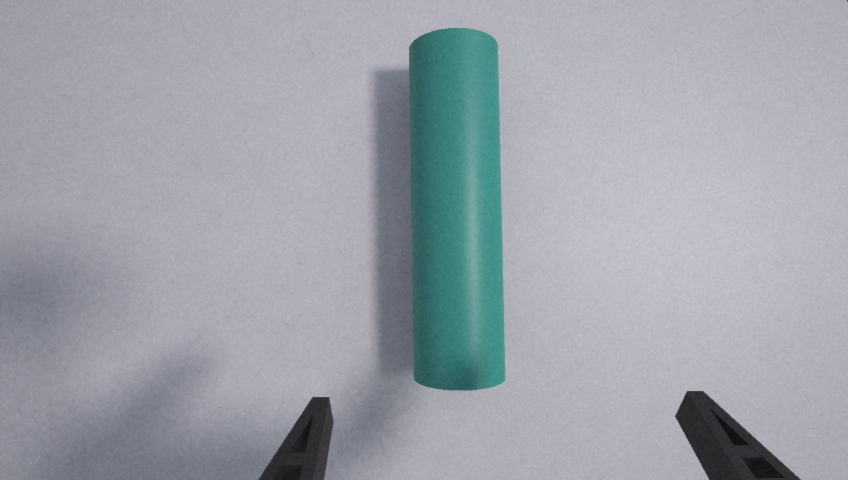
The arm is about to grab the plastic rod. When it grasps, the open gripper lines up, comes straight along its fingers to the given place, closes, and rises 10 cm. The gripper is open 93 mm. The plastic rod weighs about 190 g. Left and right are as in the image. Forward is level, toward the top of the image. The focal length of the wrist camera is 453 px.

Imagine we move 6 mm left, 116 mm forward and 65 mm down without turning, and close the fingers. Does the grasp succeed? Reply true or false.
false
